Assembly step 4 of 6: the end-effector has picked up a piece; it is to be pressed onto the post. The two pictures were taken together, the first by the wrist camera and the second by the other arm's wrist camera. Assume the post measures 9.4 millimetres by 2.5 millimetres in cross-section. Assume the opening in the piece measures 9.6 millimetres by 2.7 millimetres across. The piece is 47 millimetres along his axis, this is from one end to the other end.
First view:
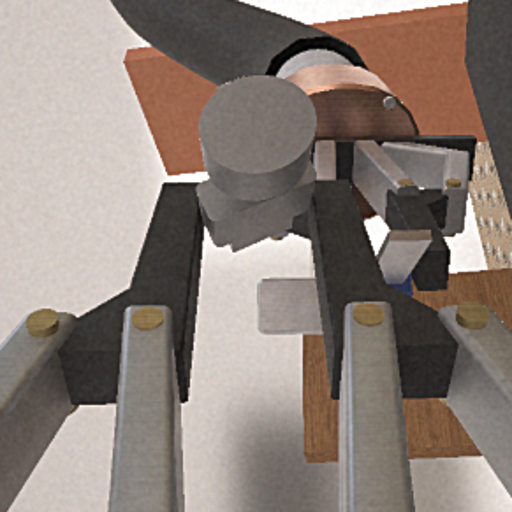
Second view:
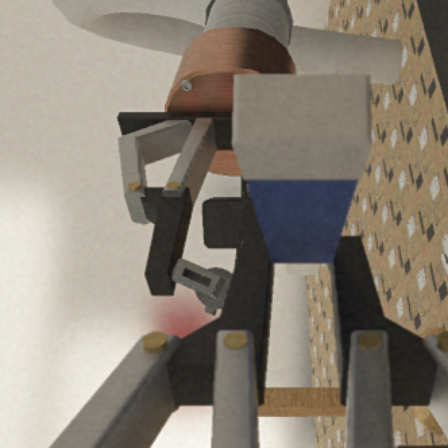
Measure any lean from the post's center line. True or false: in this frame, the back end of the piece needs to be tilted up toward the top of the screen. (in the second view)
False
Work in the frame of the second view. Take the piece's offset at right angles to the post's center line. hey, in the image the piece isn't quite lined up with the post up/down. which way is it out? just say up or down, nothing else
down
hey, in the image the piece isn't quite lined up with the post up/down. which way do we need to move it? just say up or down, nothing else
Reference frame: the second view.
up
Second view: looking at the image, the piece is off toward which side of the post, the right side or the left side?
the left side
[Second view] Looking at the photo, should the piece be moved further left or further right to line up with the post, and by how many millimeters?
Further right, 34 mm
